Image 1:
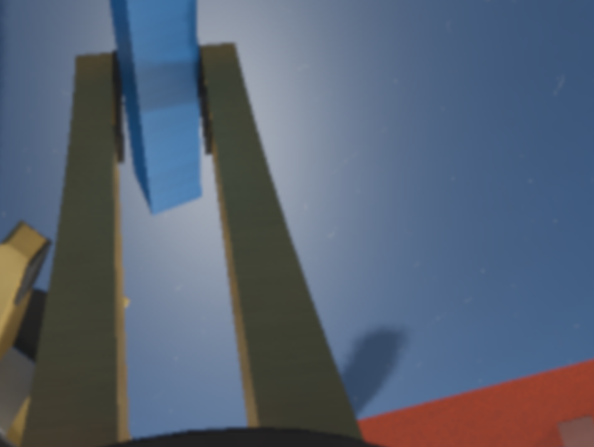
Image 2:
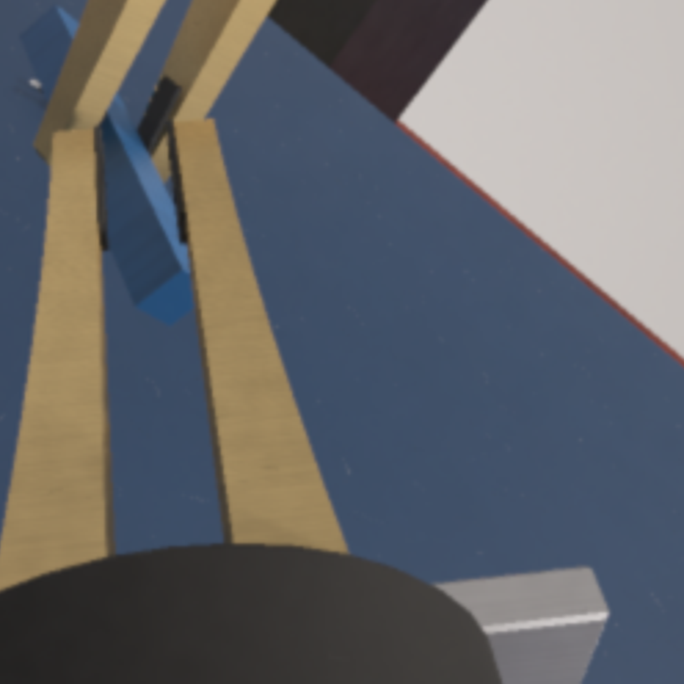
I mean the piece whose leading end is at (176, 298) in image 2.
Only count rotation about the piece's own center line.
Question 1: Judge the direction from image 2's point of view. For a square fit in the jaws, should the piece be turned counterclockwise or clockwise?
Counterclockwise
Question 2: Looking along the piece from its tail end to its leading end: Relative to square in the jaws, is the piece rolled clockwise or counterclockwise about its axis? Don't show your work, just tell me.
Counterclockwise
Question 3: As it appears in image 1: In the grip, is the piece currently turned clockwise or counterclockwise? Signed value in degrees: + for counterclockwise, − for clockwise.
+17
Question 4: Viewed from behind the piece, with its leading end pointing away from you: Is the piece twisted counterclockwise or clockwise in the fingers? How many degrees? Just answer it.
Counterclockwise, 17°
